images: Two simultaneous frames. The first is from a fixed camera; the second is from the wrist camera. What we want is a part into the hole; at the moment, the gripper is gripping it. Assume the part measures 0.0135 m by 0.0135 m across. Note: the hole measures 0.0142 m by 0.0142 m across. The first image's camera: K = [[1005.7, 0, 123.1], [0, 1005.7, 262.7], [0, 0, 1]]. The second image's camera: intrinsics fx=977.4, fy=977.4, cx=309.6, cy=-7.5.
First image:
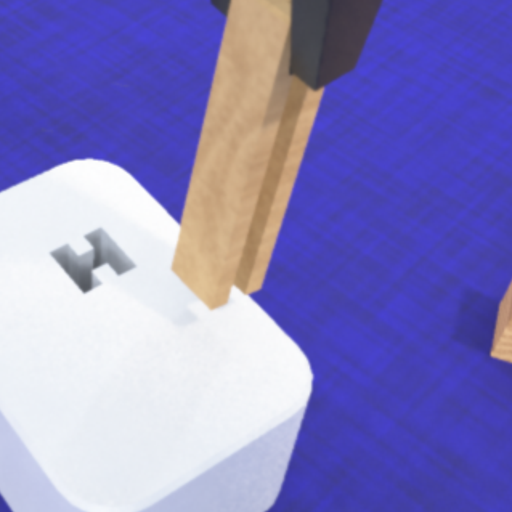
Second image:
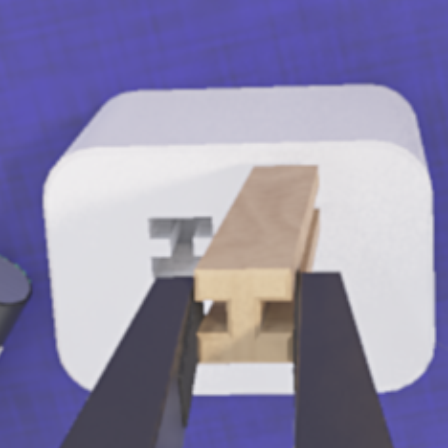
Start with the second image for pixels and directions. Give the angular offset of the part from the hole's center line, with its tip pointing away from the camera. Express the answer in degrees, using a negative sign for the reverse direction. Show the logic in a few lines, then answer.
If it were straight, the part would be seen about 23° from end-on
It's seen about 16° from end-on
Its back end leans 23 - 16 = 7° closer to the camera, so its tip points farther from the camera
=> 7
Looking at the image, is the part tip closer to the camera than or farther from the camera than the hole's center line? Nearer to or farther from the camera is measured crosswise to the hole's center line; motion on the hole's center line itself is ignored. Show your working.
The second image: tip at (287, 196), hole at (182, 247)
The first image: tip at (214, 281), hole at (92, 259)
Let g be the gap along the axis, d the offset away from the second image's camera, and s the offset to the right in the second image
s ≈ 18.8 mm
In the second image it looks -16.7 mm out along the axis: 0.46 g + 0.89 d - 0.08 s = -16.7
In the first image it looks -4.3 mm out along the axis: 0.65 g - 0.22 d - 0.72 s = -4.3
Solving: g = 7.2 mm, d = -20.8 mm
=> Closer
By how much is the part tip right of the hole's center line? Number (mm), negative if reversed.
18.8
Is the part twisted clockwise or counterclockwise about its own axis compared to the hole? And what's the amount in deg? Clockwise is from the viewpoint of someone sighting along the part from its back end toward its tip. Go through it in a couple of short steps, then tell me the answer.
Across its tip, its midline runs from (258, 196) to (316, 195)
Matched to the hole, that would run from (258, 196) to (316, 195)
So it's rolled about 0°
=> 0°
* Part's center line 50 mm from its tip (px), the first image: (269, 78)
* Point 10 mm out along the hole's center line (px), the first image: (93, 228)
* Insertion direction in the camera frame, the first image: [-0.03, 0.65, 0.76]
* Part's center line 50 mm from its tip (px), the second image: (257, 278)
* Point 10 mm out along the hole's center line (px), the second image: (174, 268)
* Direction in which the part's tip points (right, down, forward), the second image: [0.07, -0.05, 1.00]
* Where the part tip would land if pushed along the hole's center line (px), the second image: (289, 183)
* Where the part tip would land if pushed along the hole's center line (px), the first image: (211, 303)
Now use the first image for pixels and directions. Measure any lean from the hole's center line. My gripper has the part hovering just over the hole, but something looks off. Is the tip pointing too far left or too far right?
Too far left.
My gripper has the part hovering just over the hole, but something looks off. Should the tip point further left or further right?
Further right.
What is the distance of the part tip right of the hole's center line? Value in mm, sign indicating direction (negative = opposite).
26.4
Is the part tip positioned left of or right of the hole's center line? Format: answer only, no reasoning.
Right
